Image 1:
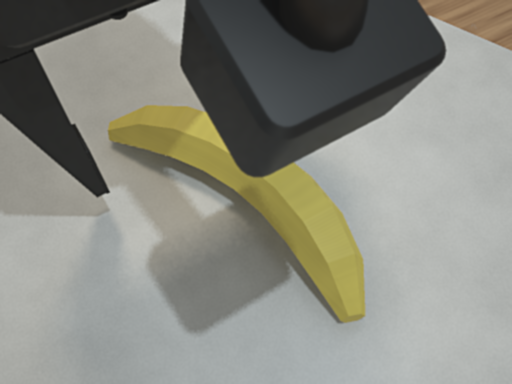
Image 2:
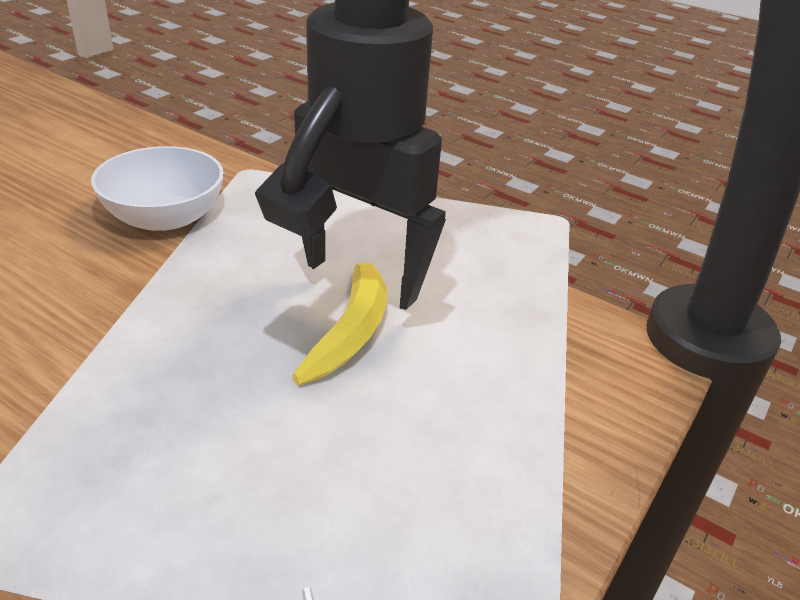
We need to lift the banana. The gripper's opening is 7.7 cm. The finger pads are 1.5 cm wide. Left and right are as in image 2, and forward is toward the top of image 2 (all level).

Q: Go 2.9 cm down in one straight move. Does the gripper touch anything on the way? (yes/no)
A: yes
